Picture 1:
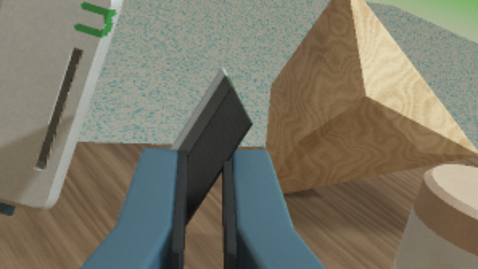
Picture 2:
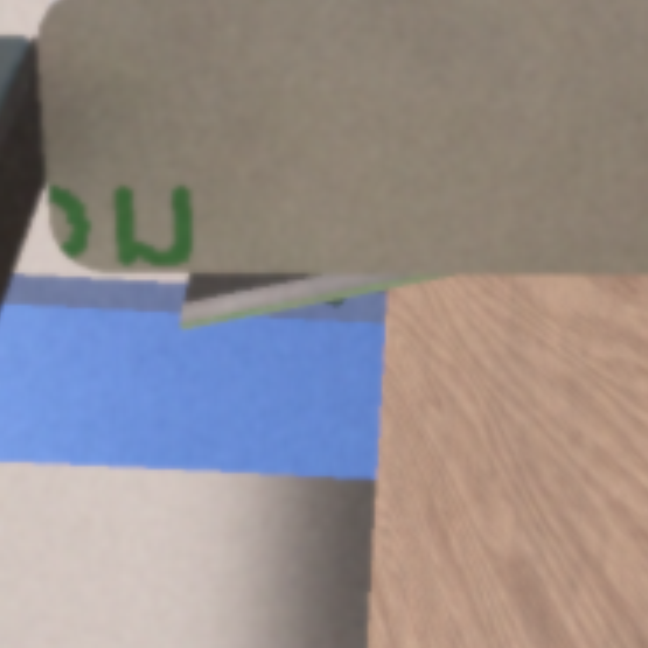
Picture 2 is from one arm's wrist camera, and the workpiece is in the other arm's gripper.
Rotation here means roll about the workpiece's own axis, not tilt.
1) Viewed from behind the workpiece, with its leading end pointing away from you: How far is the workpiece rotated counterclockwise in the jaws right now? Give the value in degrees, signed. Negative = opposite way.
-31
